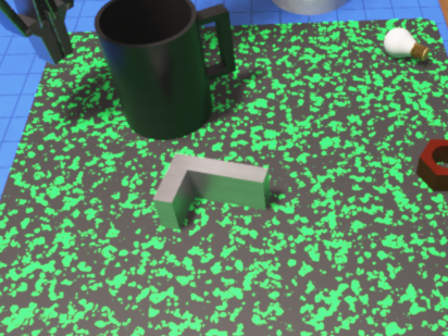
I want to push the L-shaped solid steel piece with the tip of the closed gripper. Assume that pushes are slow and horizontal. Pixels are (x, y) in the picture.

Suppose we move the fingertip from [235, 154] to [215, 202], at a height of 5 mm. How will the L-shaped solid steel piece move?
It slides, and turns clockwise by about 20° (seen from above).
